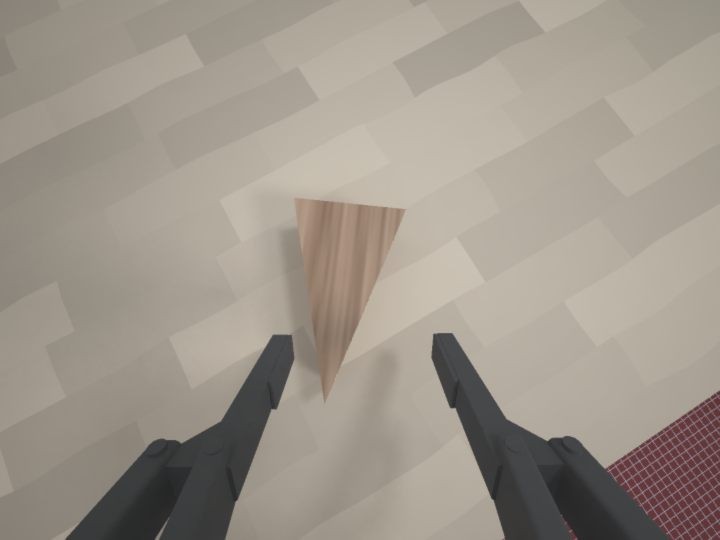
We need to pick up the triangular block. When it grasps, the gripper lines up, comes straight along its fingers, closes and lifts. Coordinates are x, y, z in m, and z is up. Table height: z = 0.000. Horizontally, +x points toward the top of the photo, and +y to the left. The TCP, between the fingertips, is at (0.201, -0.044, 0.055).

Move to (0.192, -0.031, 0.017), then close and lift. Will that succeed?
Yes.

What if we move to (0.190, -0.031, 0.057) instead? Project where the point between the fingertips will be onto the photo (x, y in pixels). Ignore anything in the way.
(334, 371)

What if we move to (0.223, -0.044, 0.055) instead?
(362, 297)

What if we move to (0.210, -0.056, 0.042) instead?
(386, 325)

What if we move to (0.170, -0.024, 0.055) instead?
(318, 416)

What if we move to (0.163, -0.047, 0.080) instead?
(373, 463)

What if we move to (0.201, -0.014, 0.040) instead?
(304, 343)

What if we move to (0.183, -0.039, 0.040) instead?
(352, 378)
